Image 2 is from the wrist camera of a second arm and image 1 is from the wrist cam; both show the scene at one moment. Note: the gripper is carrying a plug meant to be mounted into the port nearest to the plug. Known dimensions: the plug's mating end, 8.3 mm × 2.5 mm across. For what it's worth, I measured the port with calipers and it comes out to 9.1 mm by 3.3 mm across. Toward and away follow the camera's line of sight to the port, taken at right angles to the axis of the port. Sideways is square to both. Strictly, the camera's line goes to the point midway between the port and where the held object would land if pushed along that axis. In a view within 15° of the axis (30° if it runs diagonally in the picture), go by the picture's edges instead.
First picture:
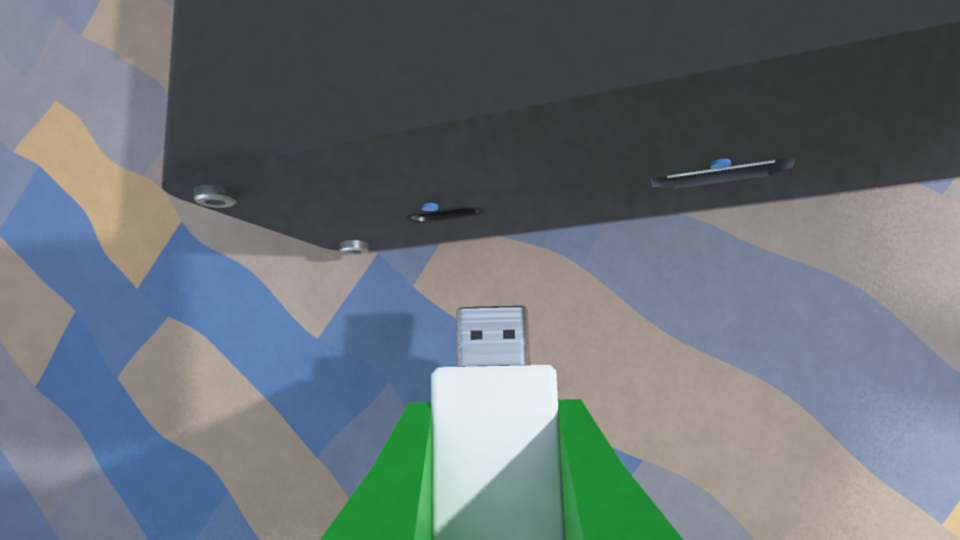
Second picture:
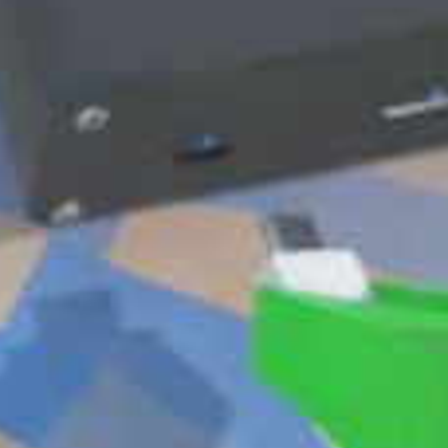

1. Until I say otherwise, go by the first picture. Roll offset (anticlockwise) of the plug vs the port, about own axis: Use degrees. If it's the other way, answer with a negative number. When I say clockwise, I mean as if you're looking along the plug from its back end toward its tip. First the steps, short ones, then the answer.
Across its tip, its midline runs from (456, 309) to (527, 307)
Matched to the port, that would run from (459, 311) to (526, 304)
So it's rolled about 19° clockwise
Final answer: -19
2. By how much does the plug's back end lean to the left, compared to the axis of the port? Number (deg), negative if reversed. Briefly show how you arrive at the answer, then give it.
Tip at (492, 308)
20 mm back along its center line: (496, 492)
If it were straight, that would be at (499, 490)
The difference has a component of 2.9 px to the left
At about 9.28 px/mm, that's 2.9 / 9.28 = 0.3 mm
Its back end leans asin(0.3 / 20) = 1° that way, so its tip points to the right
Final answer: 1
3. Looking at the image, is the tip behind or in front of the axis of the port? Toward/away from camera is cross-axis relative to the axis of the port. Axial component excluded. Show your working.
The first picture: tip at (492, 308), port at (444, 214)
The second picture: tip at (283, 218), port at (199, 156)
Let g be the gap along the axis, d the offset away from the first picture's camera, and s the offset to the right in the first picture
s ≈ 5.4 mm
In the first picture it looks 10.9 mm out along the axis: 0.96 g + 0.28 d - 0.01 s = 10.9
In the second picture it looks 7.8 mm across the axis (right is positive): -0.64 d + 0.77 s = 7.8
Solving: g = 13.1 mm, d = -5.7 mm
Final answer: in front
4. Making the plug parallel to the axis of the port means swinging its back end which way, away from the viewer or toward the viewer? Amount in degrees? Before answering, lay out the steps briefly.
Tip at (492, 308)
20 mm back along its center line: (496, 492)
If it were straight, that would be at (499, 490)
The difference has a component of 2.7 px toward the viewer
At about 1.47 px/mm, that's 2.7 / 1.47 = 1.8 mm
Its back end leans asin(1.8 / 20) = 5° that way, so its tip points away from the viewer
Final answer: 5 degrees away
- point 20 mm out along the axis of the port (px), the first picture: (448, 372)
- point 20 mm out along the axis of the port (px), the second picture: (243, 285)
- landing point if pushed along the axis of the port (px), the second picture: (253, 135)
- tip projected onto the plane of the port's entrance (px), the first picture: (487, 199)
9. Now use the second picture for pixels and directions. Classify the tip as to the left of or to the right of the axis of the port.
right
